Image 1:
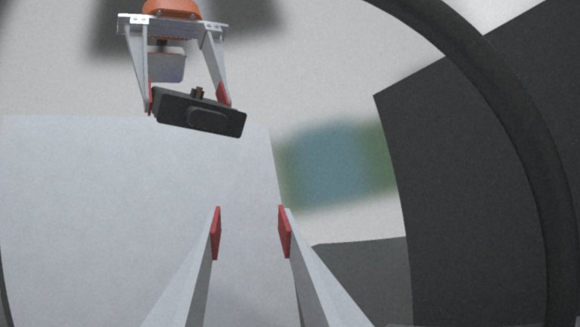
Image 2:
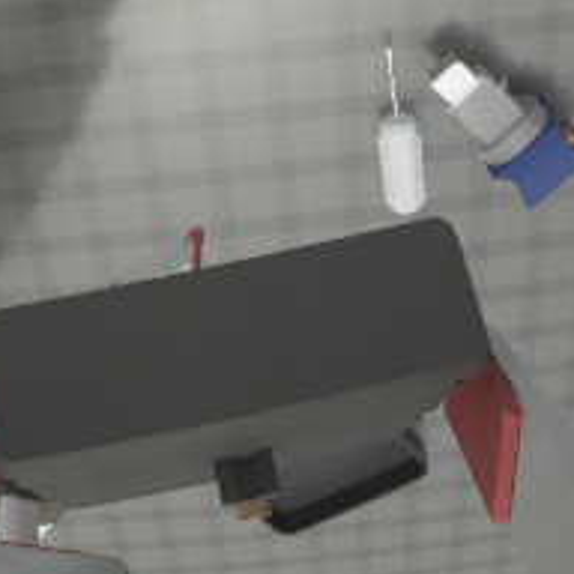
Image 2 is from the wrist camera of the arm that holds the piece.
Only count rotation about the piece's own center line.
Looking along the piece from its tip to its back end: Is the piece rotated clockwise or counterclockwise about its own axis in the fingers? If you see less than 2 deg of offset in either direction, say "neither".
Clockwise
